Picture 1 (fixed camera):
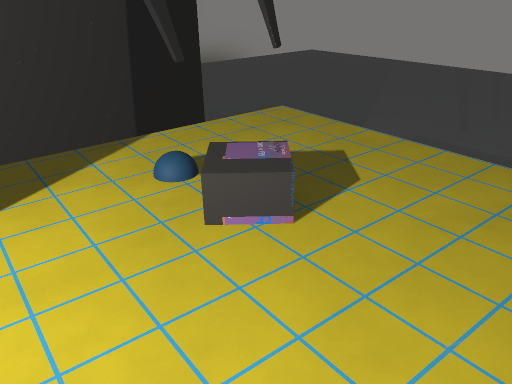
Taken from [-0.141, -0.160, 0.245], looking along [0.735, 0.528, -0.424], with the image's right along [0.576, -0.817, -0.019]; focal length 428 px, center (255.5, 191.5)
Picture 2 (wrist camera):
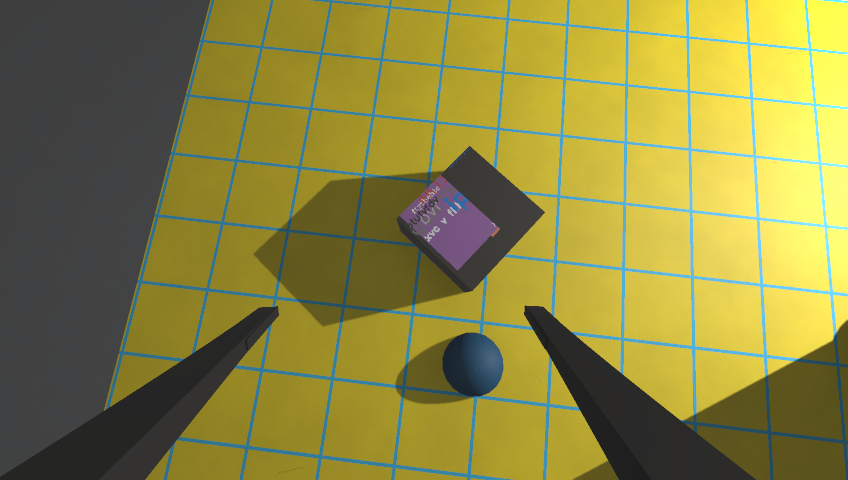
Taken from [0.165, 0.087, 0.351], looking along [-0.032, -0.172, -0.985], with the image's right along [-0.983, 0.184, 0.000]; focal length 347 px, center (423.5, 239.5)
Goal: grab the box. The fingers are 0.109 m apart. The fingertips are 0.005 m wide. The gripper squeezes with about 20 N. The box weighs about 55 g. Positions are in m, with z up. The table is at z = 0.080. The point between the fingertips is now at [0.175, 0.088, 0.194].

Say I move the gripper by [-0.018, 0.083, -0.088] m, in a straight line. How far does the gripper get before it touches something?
All the way

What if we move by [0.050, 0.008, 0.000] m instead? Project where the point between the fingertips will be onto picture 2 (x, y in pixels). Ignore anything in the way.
[291, 351]

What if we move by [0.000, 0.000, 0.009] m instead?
[400, 310]

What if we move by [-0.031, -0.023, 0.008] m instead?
[460, 245]

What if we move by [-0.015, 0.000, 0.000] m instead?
[435, 303]
